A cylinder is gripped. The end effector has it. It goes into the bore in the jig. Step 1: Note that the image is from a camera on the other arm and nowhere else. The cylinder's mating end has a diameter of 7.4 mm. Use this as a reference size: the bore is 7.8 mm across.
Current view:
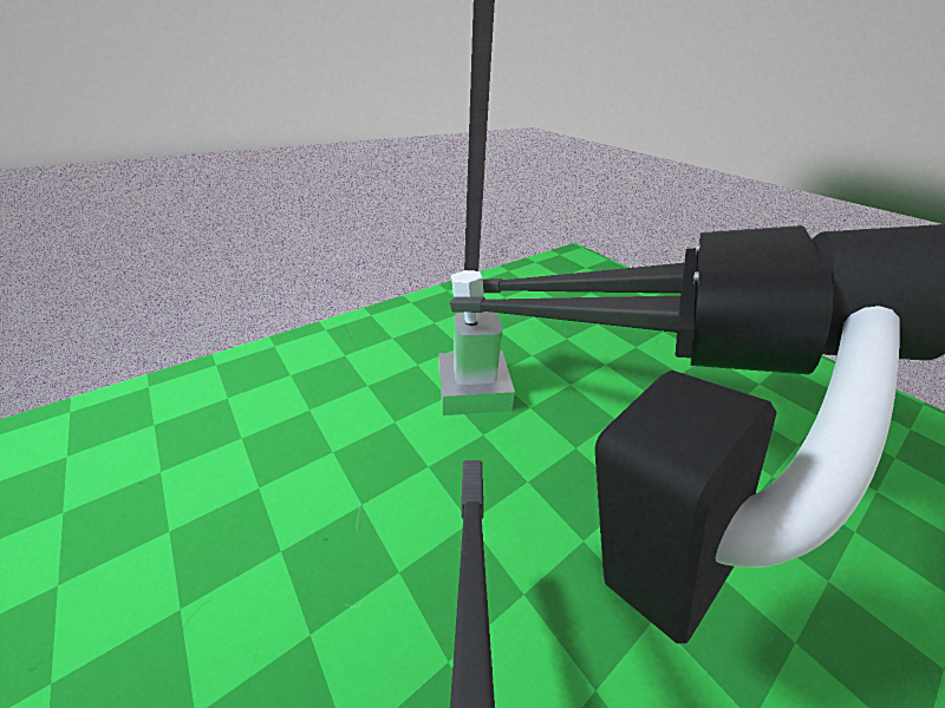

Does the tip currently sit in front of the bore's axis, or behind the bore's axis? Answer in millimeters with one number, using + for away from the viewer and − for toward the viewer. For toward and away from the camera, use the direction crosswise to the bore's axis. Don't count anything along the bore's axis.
-1.2
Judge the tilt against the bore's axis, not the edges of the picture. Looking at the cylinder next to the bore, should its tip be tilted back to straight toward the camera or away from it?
Its tip should be tilted back away from the camera.
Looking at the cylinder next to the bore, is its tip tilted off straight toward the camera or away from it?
Its tip is tilted off toward the camera.
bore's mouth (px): (471, 322)
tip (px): (470, 320)
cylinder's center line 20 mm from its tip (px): (468, 292)
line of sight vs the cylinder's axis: 63°
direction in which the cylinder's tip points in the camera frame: [0.08, 0.84, 0.53]
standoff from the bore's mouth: 1.8 mm
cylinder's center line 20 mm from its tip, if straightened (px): (472, 294)
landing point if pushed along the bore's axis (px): (470, 323)
